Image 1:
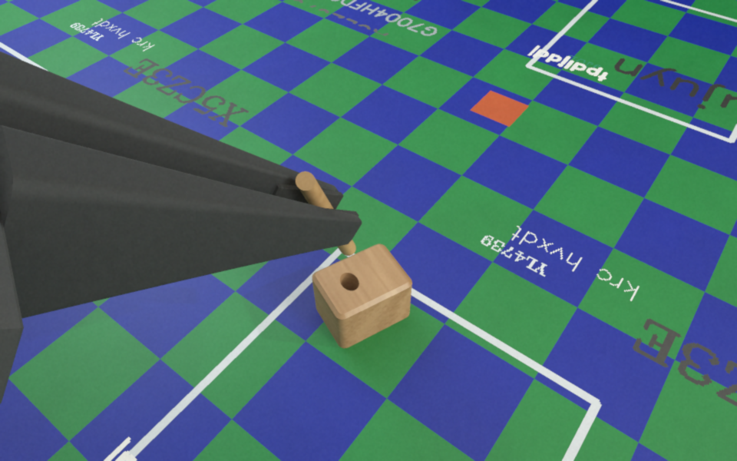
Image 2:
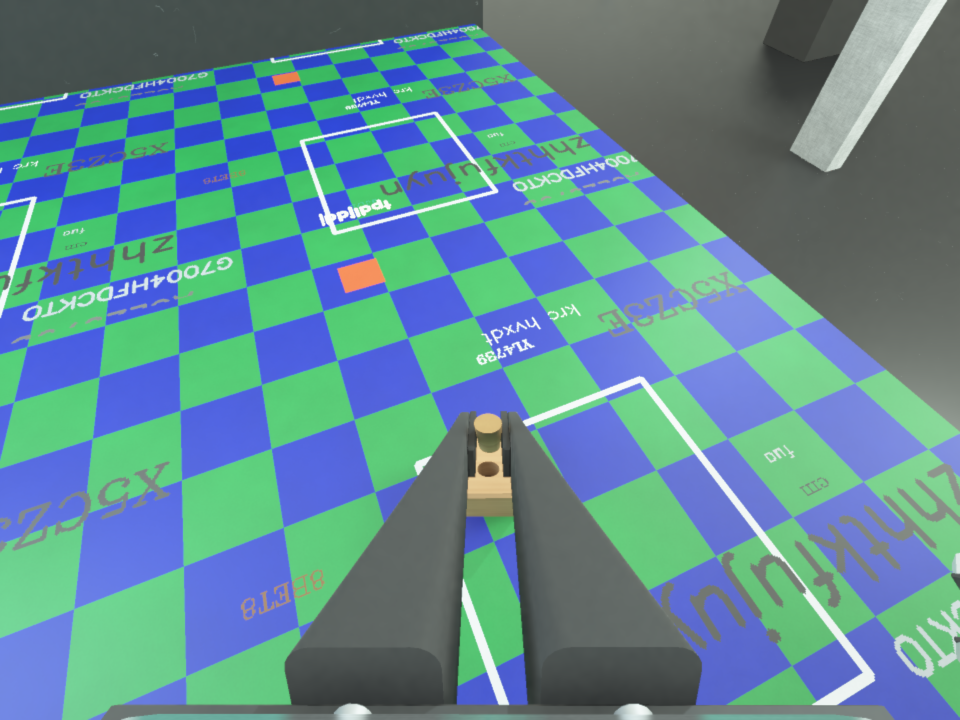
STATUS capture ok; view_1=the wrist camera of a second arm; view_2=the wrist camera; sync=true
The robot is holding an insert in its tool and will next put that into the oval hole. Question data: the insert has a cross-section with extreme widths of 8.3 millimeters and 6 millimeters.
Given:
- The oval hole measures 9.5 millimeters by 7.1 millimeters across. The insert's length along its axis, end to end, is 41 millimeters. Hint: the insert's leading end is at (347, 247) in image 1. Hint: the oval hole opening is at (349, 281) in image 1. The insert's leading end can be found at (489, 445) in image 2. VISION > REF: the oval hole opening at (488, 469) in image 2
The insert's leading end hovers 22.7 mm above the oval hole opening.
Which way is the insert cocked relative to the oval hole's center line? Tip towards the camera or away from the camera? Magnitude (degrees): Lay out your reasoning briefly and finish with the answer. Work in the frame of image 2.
Tip at (489, 445)
30 mm back along its center line: (488, 430)
If it were straight, that would be at (489, 403)
The difference has a component of 24.6 px towards the camera
At about 2.65 px/mm, that's 24.6 / 2.65 = 9.3 mm
Its rear end leans asin(9.3 / 30) = 18° that way, so its tip points away from the camera
=> Away, 18°
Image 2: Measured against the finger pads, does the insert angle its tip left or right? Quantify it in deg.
Right, 1°
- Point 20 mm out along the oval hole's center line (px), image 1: (347, 250)
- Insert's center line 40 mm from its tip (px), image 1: (306, 183)
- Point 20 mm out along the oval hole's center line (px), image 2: (488, 447)
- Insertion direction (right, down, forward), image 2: [0.02, 0.61, 0.79]
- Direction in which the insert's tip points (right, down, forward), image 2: [0.03, 0.33, 0.94]
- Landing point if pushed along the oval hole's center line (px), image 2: (489, 470)
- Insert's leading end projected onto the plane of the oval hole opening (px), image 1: (349, 283)
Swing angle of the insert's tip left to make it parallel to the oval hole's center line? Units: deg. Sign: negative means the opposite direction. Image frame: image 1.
+16
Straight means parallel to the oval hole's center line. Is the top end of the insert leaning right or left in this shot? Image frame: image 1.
Left.
